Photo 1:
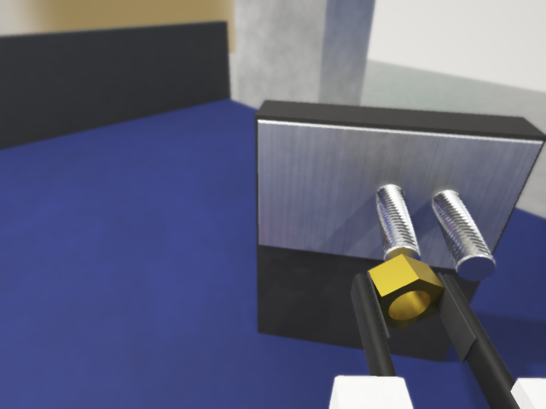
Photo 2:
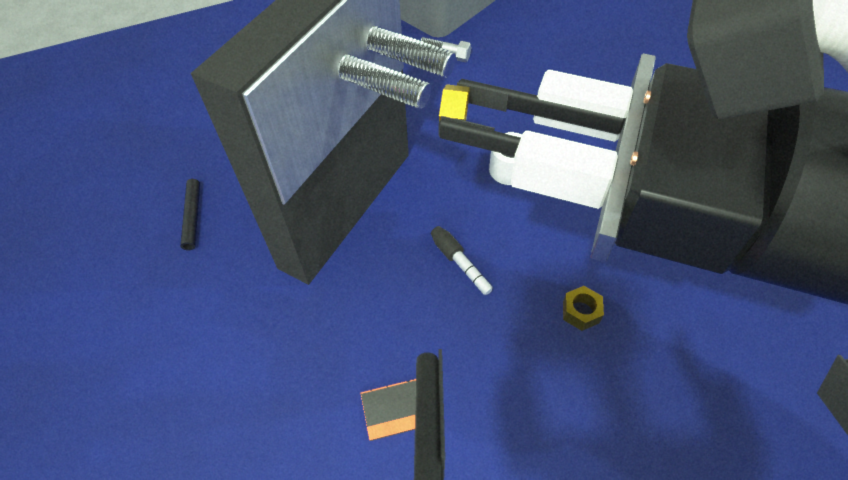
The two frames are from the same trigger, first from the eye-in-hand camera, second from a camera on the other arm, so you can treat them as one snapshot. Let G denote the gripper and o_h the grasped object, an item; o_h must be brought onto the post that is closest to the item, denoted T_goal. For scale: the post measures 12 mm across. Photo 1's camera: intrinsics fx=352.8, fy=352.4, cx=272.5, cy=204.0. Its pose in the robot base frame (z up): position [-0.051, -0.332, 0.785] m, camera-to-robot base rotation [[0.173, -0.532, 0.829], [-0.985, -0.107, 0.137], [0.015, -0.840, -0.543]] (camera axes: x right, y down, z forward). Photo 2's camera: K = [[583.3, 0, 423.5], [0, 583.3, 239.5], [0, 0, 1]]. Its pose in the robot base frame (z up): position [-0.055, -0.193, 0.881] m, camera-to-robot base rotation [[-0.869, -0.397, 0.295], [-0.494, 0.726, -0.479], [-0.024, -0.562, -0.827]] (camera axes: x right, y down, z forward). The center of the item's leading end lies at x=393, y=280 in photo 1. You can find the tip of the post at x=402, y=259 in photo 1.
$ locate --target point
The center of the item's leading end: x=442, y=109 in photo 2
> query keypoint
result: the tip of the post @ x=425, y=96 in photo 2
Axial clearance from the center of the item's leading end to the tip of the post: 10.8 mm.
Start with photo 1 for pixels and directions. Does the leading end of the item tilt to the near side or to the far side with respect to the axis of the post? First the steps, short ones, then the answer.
Leading end at x=393, y=280
10 mm back along its center line: x=409, y=305
If it were straight, that would be at x=397, y=304
The difference has a component of 3.2 px to the far side
At about 2.45 px/mm, that's 3.2 / 2.45 = 1.3 mm
Its rear end leans asin(1.3 / 10) = 7° that way, so its leading end points to the near side
=> near side
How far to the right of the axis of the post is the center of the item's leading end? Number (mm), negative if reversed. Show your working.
Leading end at x=393, y=280, post at x=402, y=259
Gap along the axis ≈ 10.8 mm
Pushed straight on, it lands at x=390, y=257
Its miss has a component of 11.8 px left
Scale that way ≈ 3.13 px/mm
Offset = 11.8 / 3.13 = 3.8 mm
=> -3.8
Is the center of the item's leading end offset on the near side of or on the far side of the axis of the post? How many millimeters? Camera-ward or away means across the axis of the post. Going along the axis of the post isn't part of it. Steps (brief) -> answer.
Photo 1: leading end at x=393, y=280, post at x=402, y=259
Photo 2: leading end at x=442, y=109, post at x=425, y=96
Let g be the gap along the axis, d the offset away from photo 1's camera, and s the offset to the right in photo 1
s ≈ -3.8 mm
In photo 1 it looks 5.7 mm out along the axis: 0.66 g + 0.75 d + 0.02 s = 5.7
In photo 2 it looks 8.8 mm out along the axis: 0.93 g + 0.34 d + 0.16 s = 8.8
Solving: g = 10.8 mm, d = -1.8 mm
=> near side, 1.8 mm
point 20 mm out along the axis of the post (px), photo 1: x=411, y=305
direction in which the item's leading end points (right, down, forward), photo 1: [-0.17, -0.56, 0.81]
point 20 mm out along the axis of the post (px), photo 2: x=465, y=111
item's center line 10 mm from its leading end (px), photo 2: x=465, y=112
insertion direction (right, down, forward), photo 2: [-0.87, -0.40, 0.29]
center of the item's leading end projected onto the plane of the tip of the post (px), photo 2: x=420, y=101
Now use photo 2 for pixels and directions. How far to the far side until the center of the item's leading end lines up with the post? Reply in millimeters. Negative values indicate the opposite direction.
3.2
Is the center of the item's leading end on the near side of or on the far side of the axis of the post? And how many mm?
near side, 3.2 mm
